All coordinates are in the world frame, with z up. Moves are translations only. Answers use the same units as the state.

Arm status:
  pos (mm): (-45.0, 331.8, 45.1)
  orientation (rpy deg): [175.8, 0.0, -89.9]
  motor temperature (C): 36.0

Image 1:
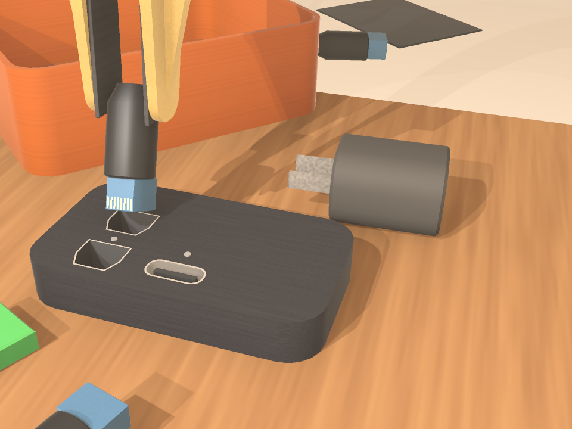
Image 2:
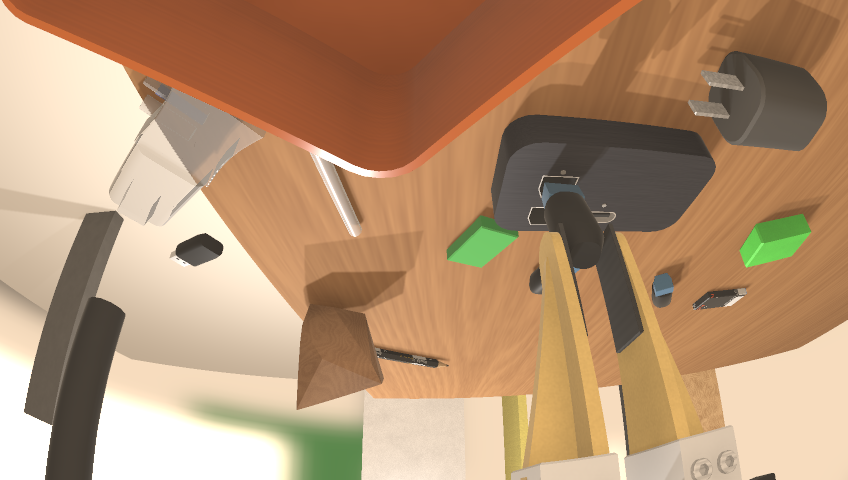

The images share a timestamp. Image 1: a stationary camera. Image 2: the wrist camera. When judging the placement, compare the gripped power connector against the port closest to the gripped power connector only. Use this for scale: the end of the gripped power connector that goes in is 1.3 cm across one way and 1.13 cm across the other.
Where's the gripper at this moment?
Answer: (-45.0, 331.8, 45.1)
